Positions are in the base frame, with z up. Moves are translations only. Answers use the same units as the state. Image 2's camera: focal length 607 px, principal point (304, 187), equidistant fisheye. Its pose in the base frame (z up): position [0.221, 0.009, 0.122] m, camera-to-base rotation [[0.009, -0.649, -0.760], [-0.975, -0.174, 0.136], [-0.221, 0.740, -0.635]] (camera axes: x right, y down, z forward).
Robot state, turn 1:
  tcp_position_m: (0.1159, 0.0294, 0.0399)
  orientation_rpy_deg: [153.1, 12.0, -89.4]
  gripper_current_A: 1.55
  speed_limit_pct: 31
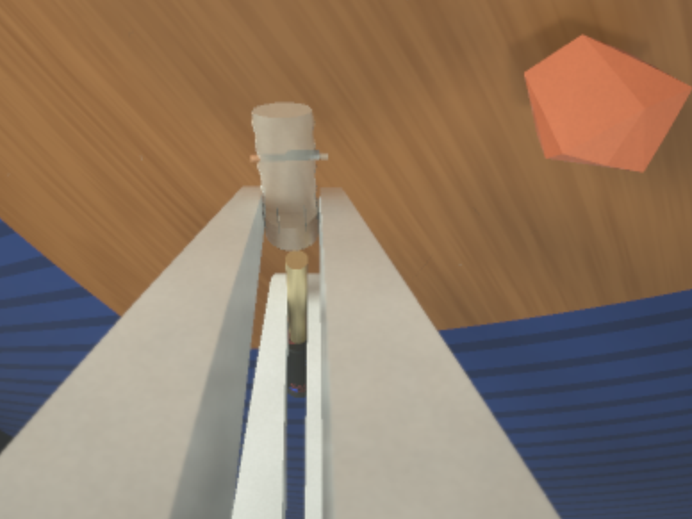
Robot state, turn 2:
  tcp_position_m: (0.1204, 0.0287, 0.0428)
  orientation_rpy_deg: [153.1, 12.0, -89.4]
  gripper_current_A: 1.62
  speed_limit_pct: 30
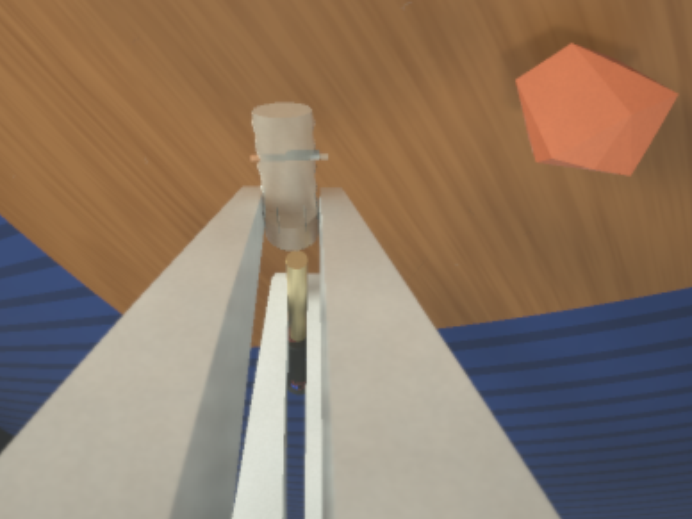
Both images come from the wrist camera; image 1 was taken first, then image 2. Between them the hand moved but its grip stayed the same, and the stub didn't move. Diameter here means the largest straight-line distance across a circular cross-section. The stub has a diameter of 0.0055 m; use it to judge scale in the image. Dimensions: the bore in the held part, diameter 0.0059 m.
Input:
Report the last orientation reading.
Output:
[153.1, 12.0, -89.4]

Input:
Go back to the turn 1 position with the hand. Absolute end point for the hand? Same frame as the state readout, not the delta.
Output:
(0.1159, 0.0294, 0.0399)
